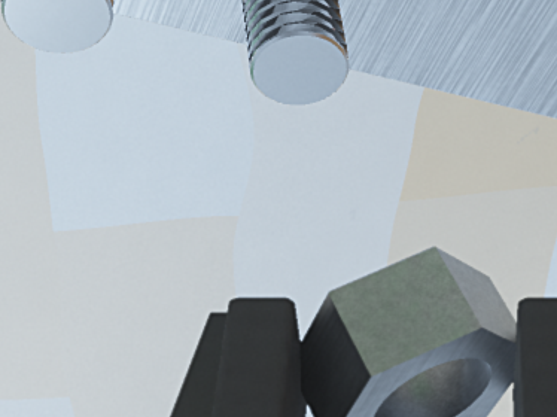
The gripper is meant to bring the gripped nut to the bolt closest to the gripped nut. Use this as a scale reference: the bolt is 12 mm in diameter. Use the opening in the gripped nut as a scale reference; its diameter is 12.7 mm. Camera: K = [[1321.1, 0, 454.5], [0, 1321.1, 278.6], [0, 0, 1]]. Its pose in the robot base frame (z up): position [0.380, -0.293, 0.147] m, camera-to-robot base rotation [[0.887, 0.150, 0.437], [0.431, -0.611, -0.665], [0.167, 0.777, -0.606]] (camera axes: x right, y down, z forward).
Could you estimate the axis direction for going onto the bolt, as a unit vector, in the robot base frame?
[0.00, 0.00, -1.00]

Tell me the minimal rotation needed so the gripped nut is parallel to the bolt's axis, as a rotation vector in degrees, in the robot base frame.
[3, -17, 0]
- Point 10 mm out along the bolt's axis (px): (308, 132)

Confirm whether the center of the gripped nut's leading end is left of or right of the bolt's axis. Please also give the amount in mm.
Right, 5.3 mm

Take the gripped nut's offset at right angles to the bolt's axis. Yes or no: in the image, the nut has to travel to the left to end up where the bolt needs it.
Yes

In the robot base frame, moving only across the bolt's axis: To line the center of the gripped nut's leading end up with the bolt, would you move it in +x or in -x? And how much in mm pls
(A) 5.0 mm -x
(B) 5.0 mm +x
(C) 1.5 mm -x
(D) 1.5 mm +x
A
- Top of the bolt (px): (300, 71)
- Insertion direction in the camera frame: [-0.17, -0.78, 0.61]
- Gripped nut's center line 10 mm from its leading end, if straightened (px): (403, 400)

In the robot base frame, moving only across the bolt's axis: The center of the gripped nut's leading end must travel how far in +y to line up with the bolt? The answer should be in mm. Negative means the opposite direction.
-2.0
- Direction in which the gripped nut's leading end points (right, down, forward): [-0.44, -0.76, 0.48]
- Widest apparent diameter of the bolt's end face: 99 px
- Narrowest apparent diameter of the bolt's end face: 73 px
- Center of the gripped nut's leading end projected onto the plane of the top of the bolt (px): (346, 68)
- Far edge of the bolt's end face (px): (306, 106)

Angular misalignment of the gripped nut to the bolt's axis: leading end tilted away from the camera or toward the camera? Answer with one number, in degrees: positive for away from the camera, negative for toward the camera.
-6

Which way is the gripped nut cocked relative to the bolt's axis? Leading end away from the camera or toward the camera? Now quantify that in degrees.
Toward, 6°
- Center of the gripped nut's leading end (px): (389, 317)
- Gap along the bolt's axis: 36.8 mm

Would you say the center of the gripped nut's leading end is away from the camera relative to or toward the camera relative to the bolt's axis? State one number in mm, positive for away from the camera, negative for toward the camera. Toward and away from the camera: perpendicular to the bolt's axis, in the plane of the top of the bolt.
0.5

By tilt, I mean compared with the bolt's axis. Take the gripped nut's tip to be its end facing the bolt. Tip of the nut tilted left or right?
Left

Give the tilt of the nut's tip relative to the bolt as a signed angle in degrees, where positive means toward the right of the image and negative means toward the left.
-16°
